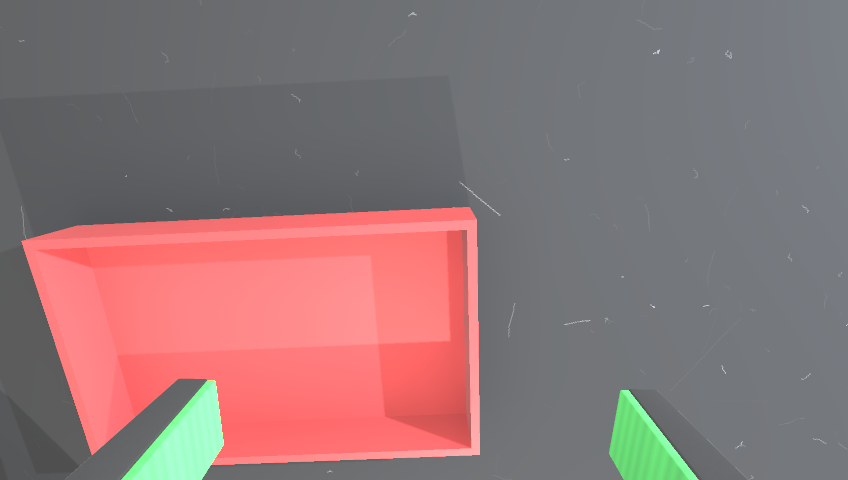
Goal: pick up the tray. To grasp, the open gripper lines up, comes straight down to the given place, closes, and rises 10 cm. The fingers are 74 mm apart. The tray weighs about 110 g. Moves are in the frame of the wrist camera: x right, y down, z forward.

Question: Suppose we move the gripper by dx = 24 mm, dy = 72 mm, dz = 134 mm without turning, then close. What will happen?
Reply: A finger hits the tray on the way in.

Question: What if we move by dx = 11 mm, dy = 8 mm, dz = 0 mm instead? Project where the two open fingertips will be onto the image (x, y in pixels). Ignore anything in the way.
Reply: (278, 456) and (671, 465)
